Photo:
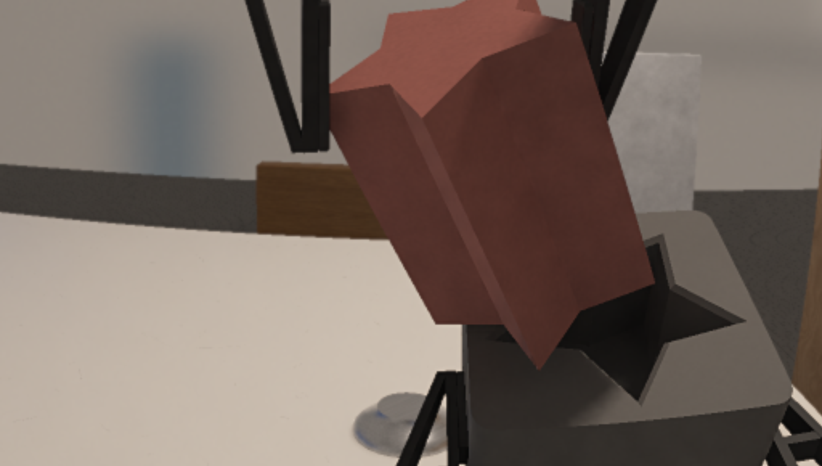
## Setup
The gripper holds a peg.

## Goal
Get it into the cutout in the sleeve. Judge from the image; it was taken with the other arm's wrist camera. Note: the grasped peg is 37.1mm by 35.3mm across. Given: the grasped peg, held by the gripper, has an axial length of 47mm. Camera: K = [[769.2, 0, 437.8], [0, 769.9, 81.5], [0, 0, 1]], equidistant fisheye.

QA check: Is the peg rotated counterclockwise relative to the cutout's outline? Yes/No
No

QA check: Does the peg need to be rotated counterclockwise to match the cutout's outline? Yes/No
Yes

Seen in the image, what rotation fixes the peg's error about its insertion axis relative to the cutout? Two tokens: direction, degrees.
anticlockwise 8.8

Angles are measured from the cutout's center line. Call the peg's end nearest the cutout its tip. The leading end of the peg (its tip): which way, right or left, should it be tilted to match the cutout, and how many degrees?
Left, 19.0°

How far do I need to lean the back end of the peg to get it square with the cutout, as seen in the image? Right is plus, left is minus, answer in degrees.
19.0°

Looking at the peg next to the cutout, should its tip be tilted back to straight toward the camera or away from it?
Its tip should be tilted back toward the camera.

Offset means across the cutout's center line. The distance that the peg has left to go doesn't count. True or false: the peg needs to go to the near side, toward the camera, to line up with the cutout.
False

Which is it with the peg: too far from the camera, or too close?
Too close to the camera, 3.5 mm.

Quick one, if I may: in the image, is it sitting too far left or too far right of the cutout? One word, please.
left

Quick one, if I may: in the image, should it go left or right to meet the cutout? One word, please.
right

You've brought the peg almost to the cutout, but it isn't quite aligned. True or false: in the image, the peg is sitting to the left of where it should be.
True
